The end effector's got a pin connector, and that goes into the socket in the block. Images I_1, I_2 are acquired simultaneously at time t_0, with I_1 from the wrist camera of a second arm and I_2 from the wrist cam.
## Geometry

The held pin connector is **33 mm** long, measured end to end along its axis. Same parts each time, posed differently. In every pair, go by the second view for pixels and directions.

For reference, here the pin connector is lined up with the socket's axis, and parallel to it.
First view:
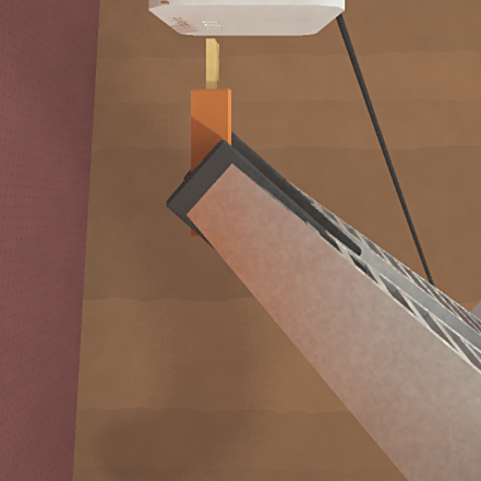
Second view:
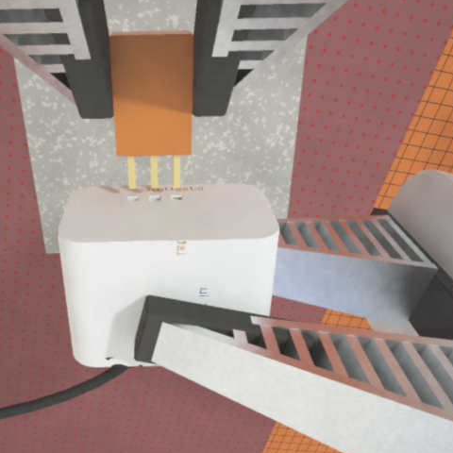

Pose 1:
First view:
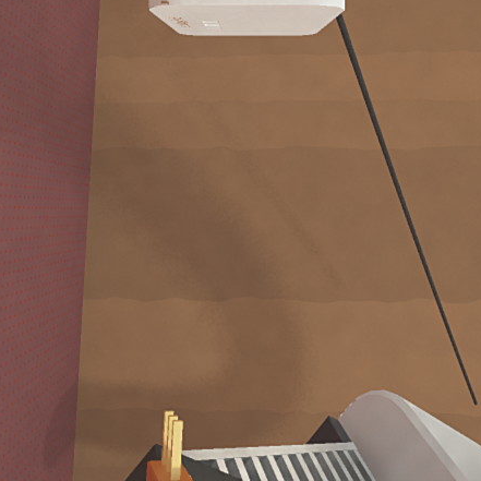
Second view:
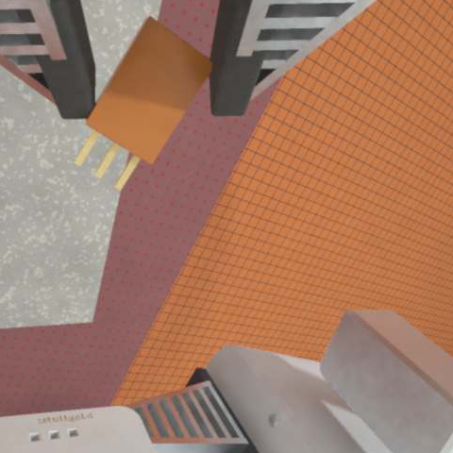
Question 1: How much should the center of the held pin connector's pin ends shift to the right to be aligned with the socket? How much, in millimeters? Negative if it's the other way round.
2.3
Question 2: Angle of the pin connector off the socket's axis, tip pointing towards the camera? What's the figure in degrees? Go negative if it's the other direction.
8
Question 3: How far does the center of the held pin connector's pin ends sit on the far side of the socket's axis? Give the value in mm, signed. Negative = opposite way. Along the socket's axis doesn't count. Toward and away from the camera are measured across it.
6.7
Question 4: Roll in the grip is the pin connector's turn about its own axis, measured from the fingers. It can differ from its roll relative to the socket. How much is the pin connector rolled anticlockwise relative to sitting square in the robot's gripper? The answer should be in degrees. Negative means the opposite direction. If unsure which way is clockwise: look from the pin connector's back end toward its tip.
9
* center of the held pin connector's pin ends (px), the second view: (97, 176)

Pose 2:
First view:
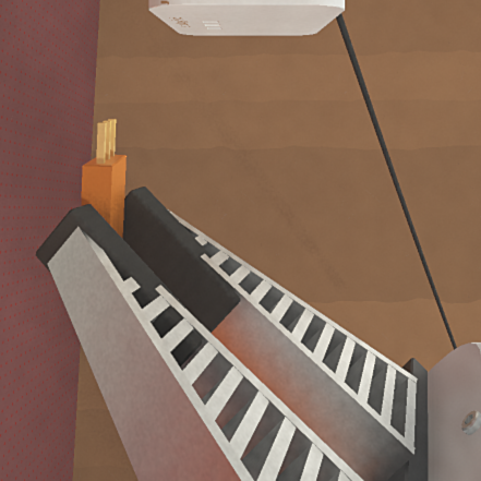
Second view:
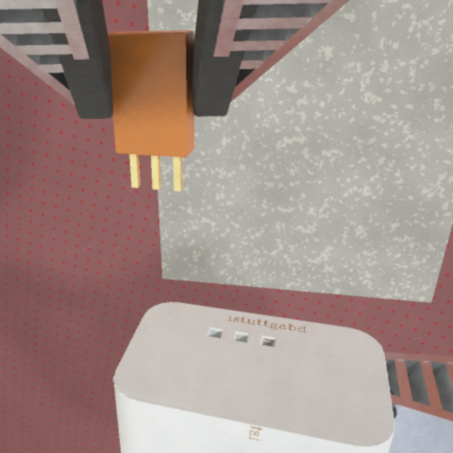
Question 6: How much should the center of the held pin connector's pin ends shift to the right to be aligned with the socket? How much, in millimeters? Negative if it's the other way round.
17.6
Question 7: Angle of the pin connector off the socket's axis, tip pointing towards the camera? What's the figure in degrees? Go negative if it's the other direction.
3
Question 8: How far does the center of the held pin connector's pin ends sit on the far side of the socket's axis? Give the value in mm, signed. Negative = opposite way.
29.2
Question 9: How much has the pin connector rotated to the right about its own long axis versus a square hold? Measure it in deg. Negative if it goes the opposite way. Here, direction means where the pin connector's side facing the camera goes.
-19
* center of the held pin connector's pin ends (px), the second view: (156, 188)

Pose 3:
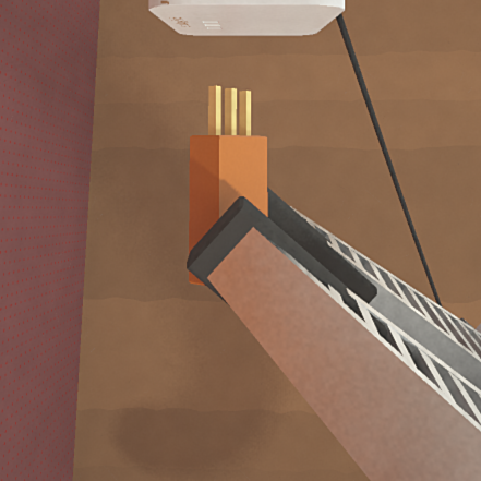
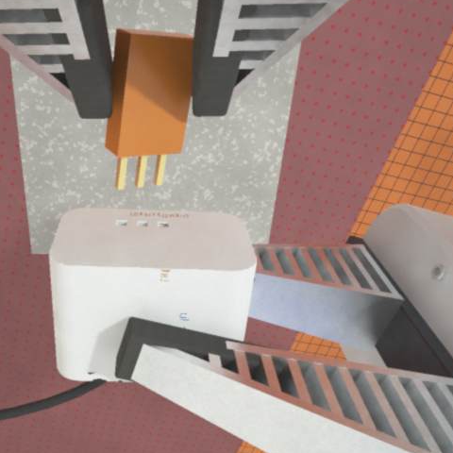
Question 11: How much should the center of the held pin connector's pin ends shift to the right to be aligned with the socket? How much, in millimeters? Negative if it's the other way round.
1.2
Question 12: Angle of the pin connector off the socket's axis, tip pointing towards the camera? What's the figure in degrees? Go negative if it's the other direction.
0
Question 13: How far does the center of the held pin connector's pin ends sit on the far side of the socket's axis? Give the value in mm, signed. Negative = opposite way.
-3.2
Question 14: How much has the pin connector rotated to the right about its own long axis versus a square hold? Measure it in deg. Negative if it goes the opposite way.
31
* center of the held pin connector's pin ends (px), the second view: (138, 185)

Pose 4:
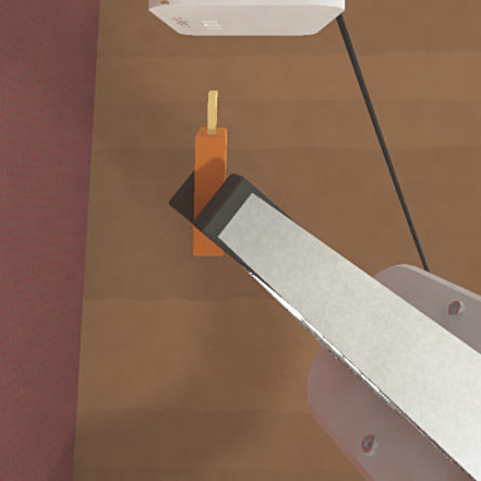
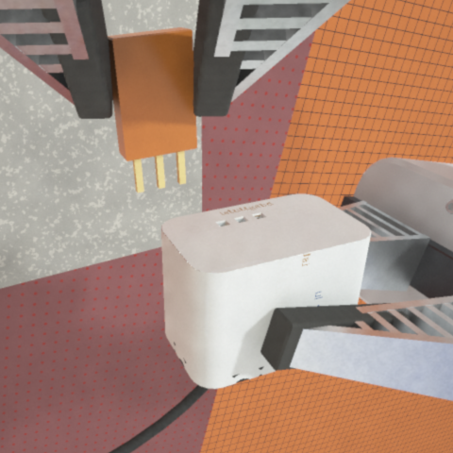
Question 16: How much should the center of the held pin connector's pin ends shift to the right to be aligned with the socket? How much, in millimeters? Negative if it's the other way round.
19.2
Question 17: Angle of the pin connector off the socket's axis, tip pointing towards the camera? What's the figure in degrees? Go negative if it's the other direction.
0
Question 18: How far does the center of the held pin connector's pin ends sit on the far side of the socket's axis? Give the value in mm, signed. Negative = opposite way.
-7.3
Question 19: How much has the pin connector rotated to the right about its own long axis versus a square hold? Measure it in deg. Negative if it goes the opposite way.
18
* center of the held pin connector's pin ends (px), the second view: (161, 186)

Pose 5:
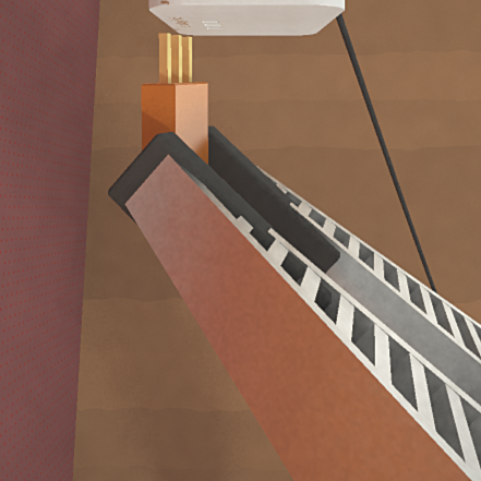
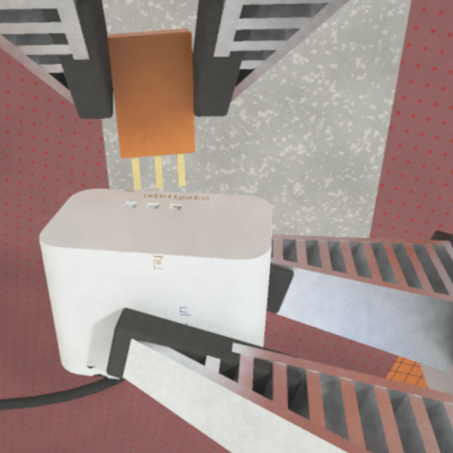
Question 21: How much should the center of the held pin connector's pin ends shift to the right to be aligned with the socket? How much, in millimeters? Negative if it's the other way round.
-1.7
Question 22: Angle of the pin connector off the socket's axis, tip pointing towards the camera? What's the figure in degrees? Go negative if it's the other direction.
0
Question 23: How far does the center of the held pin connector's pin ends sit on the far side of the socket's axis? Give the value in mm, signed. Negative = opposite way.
6.3
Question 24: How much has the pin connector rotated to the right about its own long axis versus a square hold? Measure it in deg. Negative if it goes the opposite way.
3
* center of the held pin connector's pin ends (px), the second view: (159, 186)
